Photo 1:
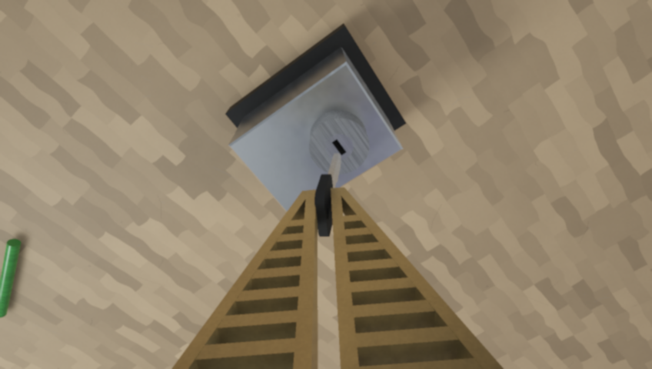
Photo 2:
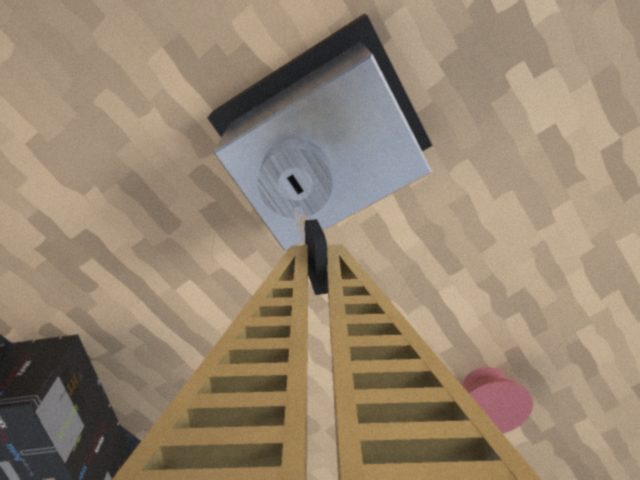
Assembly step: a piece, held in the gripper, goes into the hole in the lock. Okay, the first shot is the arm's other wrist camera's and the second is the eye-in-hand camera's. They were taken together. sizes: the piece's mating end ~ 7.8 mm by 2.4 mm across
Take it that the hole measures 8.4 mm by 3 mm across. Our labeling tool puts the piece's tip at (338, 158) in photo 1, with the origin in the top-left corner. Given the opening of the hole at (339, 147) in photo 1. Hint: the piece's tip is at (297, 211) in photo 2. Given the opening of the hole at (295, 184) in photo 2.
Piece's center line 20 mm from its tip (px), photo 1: (331, 181)
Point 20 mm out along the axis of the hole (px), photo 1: (341, 164)
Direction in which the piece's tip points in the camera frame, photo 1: [0.15, -0.51, 0.85]
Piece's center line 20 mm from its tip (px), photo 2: (306, 233)
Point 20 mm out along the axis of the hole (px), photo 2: (293, 204)
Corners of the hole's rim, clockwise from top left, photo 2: (286, 177), (292, 173), (304, 191), (297, 194)
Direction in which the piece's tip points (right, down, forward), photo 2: [-0.19, -0.40, 0.90]
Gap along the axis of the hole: 19.9 mm
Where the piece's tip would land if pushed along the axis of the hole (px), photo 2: (298, 191)
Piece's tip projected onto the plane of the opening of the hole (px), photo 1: (336, 141)
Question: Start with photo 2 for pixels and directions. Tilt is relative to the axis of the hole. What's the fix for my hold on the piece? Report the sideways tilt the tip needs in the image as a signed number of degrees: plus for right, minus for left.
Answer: 9.5°
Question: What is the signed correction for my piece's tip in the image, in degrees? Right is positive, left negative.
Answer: 9.5°
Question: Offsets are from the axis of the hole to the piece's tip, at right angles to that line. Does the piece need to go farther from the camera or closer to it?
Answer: Closer to the camera, by 2.8 mm.
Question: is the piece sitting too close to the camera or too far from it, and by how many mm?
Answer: too far from the camera, 2.8 mm
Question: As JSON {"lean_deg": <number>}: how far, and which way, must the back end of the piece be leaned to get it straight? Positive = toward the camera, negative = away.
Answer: {"lean_deg": -3.8}
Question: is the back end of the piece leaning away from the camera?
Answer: no
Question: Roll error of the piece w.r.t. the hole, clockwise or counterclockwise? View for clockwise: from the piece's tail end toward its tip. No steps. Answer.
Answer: Clockwise
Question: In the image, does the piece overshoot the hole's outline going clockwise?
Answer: Yes.
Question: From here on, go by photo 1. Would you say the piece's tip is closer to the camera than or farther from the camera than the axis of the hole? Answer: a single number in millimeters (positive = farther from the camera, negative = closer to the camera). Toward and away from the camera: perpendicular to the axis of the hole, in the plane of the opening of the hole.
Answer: -2.9
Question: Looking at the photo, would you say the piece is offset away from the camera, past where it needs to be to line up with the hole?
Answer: No
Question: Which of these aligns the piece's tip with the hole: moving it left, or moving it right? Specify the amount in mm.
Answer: 1.0 mm right
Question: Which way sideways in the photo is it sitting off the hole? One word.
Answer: left
